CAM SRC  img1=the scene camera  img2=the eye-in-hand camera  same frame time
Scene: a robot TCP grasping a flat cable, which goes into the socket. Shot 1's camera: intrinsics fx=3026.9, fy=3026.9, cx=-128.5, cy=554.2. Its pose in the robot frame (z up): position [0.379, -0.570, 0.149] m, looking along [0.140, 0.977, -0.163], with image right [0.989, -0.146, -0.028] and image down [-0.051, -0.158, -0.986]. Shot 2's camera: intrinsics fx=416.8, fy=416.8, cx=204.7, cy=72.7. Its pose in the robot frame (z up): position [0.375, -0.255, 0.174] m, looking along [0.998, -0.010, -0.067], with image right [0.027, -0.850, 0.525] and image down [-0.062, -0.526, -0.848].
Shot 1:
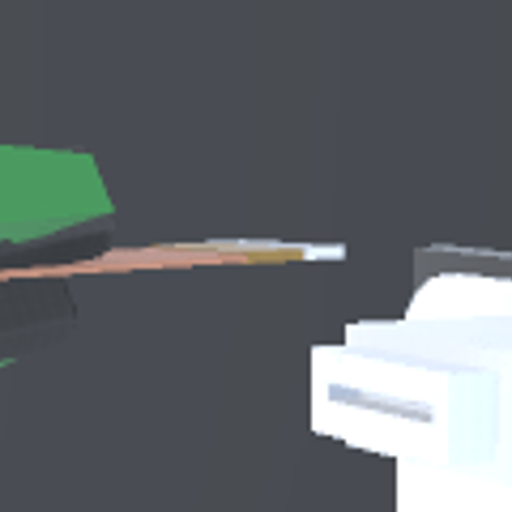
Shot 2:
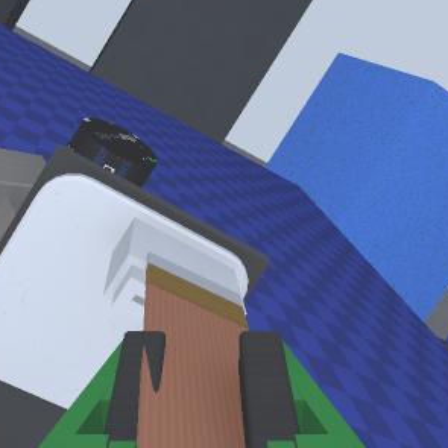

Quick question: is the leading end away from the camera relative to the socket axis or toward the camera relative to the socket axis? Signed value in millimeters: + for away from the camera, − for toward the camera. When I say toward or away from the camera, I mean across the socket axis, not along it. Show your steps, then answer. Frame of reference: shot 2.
Shot 2: leading end at (194, 275), socket at (176, 319)
Shot 1: leading end at (290, 248), socket at (376, 403)
Let g be the gap along the axis, d the offset away from shot 2's camera, and s the offset to the right in shot 2
s ≈ 4.7 mm
In shot 2 it looks -8.1 mm out along the axis: 0.62 g + 0.78 d - 0.03 s = -8.1
In shot 1 it looks 7.5 mm out along the axis: 0.9 g - 0.2 d - 0.39 s = 7.5
Solving: g = 6.9 mm, d = -15.7 mm
So: -15.7
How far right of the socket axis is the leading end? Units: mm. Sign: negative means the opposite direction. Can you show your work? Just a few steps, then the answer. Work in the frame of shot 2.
Leading end at (194, 275), socket at (176, 319)
Gap along the axis ≈ 6.8 mm
Pushed straight in, it lands at (192, 257)
Its miss has a component of 19.8 px right
Scale that way ≈ 4.21 px/mm
Offset = 19.8 / 4.21 = 4.7 mm
So: +4.7
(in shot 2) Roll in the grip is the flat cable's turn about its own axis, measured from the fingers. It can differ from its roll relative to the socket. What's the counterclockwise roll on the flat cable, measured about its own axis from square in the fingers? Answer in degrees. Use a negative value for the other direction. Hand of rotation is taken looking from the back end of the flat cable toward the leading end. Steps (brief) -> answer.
Across its leading end, its midline runs from (148, 253) to (238, 296)
Square in the fingers, that would run from (141, 278) to (245, 271)
So it's rolled about 31° clockwise
So: -31
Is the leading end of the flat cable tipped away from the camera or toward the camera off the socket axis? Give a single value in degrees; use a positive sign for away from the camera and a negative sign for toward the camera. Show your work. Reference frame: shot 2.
If it were straight, the flat cable would be seen about 34° from end-on
It's seen about 35° from end-on
Its back end leans 35 - 34 = 1° away from the camera, so its leading end points toward the camera
So: -1
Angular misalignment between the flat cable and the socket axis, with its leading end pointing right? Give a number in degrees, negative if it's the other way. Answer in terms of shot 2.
0
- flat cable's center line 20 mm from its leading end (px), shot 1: (103, 261)
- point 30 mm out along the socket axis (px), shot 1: (93, 422)
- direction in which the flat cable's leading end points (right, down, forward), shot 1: [0.95, -0.09, 0.29]
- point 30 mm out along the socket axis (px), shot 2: (181, 446)
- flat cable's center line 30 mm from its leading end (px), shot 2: (209, 402)
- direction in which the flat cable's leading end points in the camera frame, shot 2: [-0.10, -0.16, 0.98]
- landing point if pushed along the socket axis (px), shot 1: (353, 245)
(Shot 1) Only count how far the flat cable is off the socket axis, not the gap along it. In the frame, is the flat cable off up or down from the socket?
up
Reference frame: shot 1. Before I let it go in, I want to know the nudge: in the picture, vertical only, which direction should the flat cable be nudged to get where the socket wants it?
Down
